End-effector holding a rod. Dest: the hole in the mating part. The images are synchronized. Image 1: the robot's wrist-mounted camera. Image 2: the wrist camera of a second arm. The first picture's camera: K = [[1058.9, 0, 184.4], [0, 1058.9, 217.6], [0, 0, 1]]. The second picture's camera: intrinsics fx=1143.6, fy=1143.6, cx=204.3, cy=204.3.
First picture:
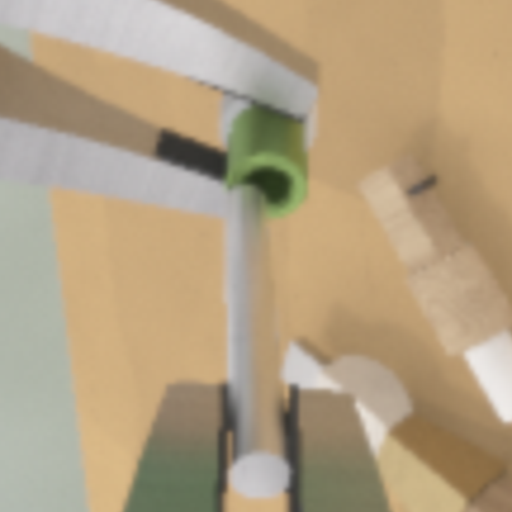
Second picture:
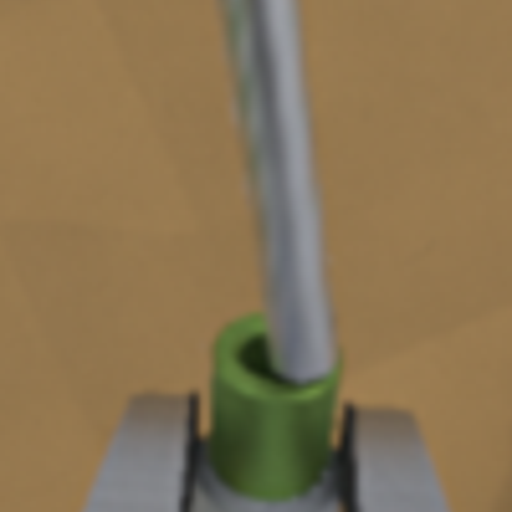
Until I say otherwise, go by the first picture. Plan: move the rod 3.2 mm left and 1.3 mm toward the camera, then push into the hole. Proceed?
Not yet. That move goes the wrong way. Swing the rod's tail end 3 degrees left and 10 degrees away from the camera, pivoting on its tip. Move the rod 3.2 mm right and 1.3 mm toward the camera. Then slide it straight in.
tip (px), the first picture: (245, 203)
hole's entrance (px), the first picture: (267, 189)
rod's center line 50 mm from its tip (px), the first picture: (257, 425)
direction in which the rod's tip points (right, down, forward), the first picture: [0.02, -0.50, 0.87]
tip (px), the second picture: (304, 355)
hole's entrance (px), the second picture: (277, 350)
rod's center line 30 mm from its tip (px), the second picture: (267, 72)
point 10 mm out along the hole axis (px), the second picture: (285, 268)
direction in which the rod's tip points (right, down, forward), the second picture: [0.15, 0.80, 0.58]
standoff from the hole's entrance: 1.9 mm
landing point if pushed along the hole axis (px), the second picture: (303, 370)
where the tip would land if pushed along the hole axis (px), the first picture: (245, 195)
